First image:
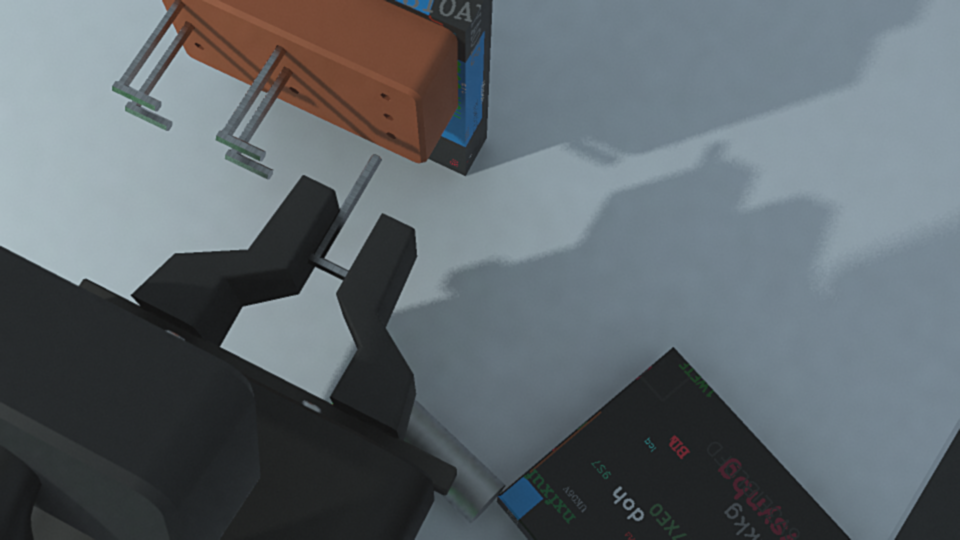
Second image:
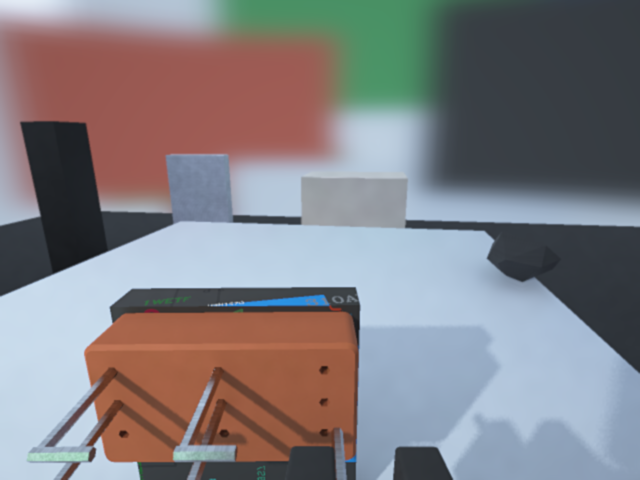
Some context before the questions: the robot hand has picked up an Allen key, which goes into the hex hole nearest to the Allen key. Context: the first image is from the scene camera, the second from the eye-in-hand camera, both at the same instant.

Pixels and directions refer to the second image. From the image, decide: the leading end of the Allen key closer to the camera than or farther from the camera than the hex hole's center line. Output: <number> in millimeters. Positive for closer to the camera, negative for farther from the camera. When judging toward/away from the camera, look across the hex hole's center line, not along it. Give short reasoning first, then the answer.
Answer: The second image: tip at (336, 431), hex hole at (324, 402)
The first image: tip at (377, 156), hex hole at (388, 117)
Let g be the gap along the axis, d the offset away from the second image's camera, and s the offset to the right in the second image
s ≈ 3.0 mm
In the second image it looks 6.8 mm out along the axis: 0.64 g + 0.77 d - 0.02 s = 6.8
In the first image it looks 10.1 mm out along the axis: 0.93 g + 0.36 d - 0.12 s = 10.1
Solving: g = 11.5 mm, d = -0.6 mm
=> 0.6
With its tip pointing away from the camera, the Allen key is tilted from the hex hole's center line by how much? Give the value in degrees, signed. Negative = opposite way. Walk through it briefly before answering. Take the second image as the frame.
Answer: If it were straight, the Allen key would be seen about 43° from end-on
It's seen about 43° from end-on
Its back end leans 43 - 43 = 0°
=> 0
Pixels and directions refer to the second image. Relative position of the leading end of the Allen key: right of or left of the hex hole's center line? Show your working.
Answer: Tip at (336, 431), hex hole at (324, 402)
Gap along the axis ≈ 11.5 mm
Pushed straight in, it lands at (334, 400)
Its miss has a component of 10.4 px right
Scale that way ≈ 3.46 px/mm
Offset = 10.4 / 3.46 = 3.0 mm
=> right
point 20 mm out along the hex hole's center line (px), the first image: (350, 180)
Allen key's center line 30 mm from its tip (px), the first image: (318, 256)
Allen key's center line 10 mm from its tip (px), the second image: (338, 464)
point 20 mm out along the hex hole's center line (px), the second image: (325, 461)
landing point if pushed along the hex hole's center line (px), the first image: (398, 120)
